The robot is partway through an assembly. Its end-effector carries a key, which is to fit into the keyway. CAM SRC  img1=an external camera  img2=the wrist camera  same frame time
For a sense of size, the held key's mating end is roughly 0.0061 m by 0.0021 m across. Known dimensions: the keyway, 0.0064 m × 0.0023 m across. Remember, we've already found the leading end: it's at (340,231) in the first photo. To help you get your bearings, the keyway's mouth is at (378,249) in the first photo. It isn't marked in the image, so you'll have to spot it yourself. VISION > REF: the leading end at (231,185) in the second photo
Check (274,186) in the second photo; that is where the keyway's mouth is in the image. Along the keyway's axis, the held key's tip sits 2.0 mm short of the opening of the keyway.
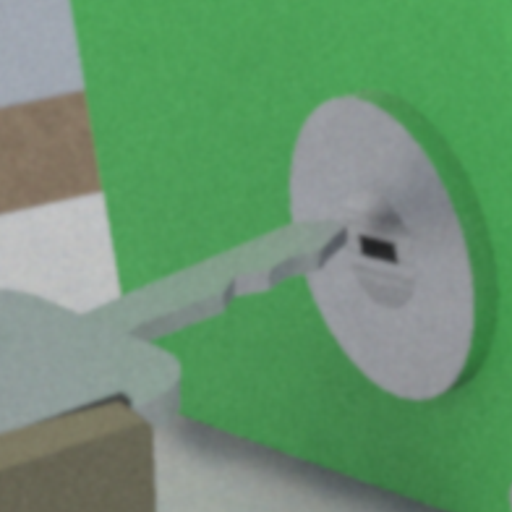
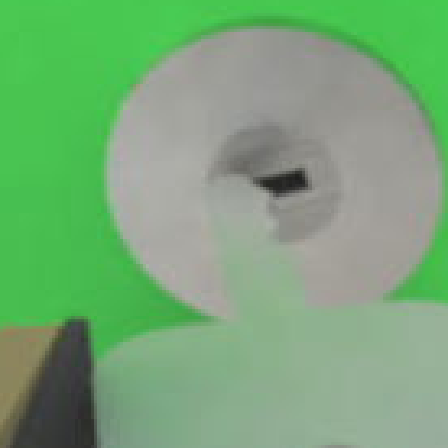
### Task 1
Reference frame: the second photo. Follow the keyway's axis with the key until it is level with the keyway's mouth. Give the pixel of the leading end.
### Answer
(233,176)
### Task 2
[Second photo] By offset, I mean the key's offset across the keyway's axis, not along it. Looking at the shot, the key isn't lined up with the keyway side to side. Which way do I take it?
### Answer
Right
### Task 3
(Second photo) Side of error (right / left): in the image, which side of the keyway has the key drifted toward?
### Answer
Left
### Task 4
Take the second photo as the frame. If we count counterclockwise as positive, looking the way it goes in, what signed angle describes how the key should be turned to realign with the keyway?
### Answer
13.8°
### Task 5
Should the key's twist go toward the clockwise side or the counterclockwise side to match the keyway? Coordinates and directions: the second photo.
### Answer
counterclockwise
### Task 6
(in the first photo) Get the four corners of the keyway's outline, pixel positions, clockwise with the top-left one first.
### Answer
(358,233), (395,242), (399,265), (361,255)
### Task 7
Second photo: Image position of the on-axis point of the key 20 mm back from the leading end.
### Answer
(261,272)
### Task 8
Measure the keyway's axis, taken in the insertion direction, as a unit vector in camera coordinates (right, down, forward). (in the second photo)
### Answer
[0.00, -0.46, 0.89]
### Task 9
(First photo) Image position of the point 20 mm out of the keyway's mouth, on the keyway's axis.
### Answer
(197,313)
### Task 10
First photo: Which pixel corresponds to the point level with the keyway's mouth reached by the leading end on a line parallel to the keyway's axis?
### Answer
(357,226)
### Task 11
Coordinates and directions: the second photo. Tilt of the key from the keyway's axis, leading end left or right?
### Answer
Left
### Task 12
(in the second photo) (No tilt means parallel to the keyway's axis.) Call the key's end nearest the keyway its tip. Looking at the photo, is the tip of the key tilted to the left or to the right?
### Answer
To the left.
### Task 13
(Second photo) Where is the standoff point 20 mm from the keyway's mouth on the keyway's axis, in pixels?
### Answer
(251,293)
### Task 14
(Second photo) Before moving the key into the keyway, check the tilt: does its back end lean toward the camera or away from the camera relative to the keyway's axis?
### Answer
Toward
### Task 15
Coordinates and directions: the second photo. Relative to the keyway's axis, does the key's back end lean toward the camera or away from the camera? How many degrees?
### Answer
8.2° toward
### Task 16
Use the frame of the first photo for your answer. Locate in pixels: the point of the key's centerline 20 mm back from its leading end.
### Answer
(190,297)
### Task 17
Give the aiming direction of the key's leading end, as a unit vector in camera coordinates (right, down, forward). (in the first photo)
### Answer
[0.53, -0.20, 0.83]
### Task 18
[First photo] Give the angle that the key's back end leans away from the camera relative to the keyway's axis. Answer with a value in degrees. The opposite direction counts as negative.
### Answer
-13.9
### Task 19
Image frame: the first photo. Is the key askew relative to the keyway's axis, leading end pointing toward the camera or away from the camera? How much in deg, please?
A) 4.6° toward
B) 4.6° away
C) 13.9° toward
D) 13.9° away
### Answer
D
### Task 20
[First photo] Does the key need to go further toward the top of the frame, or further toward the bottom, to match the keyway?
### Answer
Further toward the bottom
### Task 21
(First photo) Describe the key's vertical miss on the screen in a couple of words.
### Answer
Too far up
